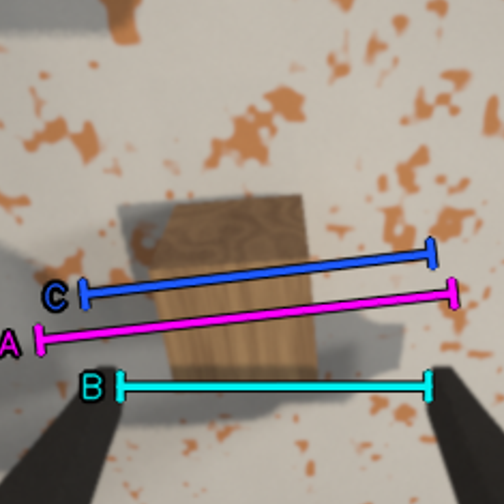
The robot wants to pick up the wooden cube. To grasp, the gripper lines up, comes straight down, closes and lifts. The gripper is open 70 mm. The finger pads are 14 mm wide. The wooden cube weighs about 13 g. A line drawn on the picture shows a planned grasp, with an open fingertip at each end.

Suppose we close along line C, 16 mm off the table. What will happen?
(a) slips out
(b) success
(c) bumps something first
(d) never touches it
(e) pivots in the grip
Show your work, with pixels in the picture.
Open fingertips: (84, 294) and (431, 253)
Way in: clear.
The fingers overlap it by 12 mm from their tips.
Width at the pads: 28 mm
Once gripped, the pads press on it head-on.
Weight: about 13 g
Center of mass: (242, 288), 4 mm horizontally from the middle of where it's gripped
The pads can hold that.
Answer: b
